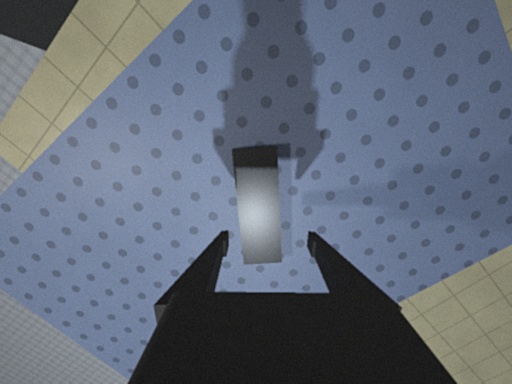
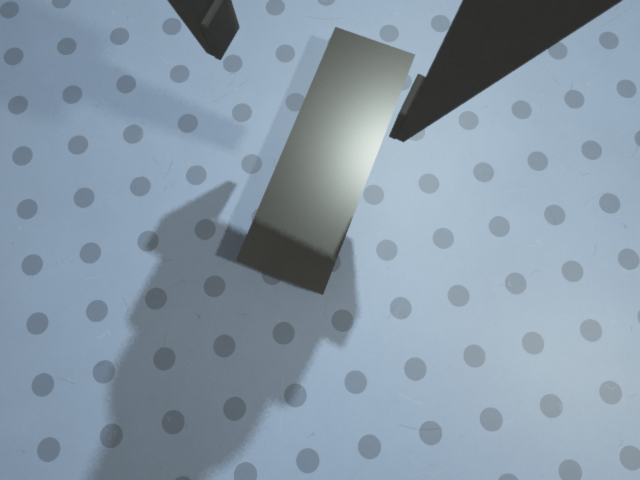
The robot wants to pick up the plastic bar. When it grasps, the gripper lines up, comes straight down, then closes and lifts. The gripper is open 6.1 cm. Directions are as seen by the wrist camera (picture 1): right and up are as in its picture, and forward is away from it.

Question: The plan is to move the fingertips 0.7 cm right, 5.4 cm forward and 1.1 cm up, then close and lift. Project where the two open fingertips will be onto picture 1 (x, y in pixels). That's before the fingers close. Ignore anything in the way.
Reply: [242, 215] and [301, 215]

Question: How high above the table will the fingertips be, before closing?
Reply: 2.2 cm

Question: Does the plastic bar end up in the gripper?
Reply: No.

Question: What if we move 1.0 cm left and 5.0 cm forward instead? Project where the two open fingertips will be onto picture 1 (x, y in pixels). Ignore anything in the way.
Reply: [225, 226] and [285, 227]

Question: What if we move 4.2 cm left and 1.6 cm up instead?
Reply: [175, 217] and [253, 218]
